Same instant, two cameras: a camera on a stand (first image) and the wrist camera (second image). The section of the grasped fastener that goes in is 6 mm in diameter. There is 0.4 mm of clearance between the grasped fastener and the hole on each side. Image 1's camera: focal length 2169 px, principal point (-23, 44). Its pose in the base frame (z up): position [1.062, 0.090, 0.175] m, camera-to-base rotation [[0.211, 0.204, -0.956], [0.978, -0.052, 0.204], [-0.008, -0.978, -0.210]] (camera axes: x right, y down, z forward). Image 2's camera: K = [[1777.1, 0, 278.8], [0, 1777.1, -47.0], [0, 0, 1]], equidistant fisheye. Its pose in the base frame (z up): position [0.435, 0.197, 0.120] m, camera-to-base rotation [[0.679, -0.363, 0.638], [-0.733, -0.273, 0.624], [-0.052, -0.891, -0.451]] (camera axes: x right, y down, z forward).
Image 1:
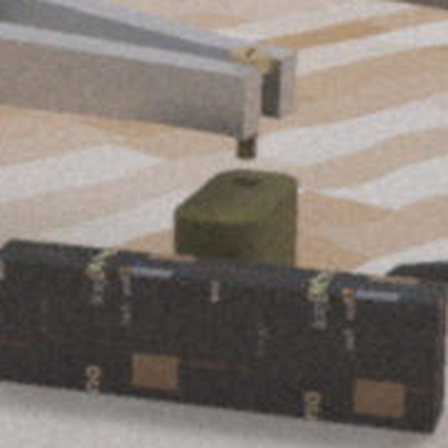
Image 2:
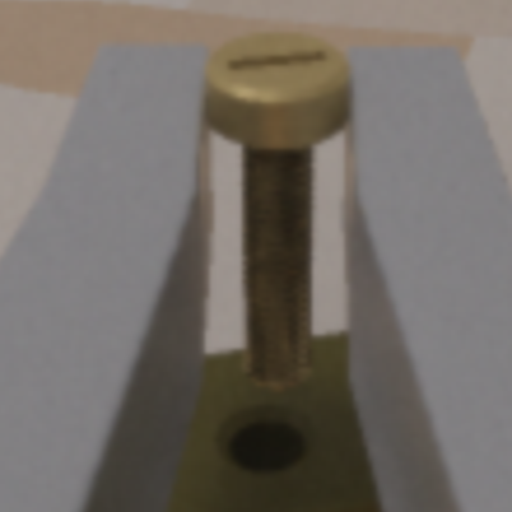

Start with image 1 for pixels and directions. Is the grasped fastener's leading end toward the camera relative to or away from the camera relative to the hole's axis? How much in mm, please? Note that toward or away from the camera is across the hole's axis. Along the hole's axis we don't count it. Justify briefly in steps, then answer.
Image 1: lower end at (246, 157), hole at (245, 181)
Image 2: lower end at (277, 369), hole at (266, 437)
Let g be the gap along the axis, d the offset away from image 1's camera, and s the offset to the right in image 1
s ≈ 0.0 mm
In image 1 it looks 6.6 mm out along the axis: 0.96 g + 0.27 d = 6.6
In image 2 it looks 1.5 mm across the axis (right is positive): -0.91 d - 0.42 s = 1.5
Solving: g = 7.3 mm, d = -1.6 mm
Answer: Toward, 1.6 mm

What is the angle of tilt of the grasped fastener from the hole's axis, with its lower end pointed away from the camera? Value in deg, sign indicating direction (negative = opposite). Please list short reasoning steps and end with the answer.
If it were straight, the grasped fastener would be seen about 75° from end-on
It's seen about 71° from end-on
Its upper end leans 75 - 71 = 4° toward the camera, so its lower end points away from the camera
Answer: 4

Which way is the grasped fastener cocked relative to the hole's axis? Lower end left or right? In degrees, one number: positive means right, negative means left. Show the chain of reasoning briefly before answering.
Lower end at (246, 157)
30 mm back along its center line: (250, 52)
If it were straight, that would be at (248, 50)
The difference has a component of 2.6 px right
At about 3.74 px/mm, that's 2.6 / 3.74 = 0.7 mm
Its upper end leans asin(0.7 / 30) = 1° that way, so its lower end points left
Answer: -1

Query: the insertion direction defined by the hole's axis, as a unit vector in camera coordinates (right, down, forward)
[0.01, 0.98, 0.21]

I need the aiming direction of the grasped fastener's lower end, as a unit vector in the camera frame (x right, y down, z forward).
[-0.01, 0.96, 0.28]

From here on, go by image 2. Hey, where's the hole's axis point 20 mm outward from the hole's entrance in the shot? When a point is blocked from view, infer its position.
(252, 258)

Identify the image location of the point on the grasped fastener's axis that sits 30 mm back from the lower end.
(277, 61)

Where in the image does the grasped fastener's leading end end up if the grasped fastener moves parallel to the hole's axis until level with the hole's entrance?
(282, 431)

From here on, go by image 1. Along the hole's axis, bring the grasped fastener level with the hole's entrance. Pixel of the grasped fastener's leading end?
(245, 182)
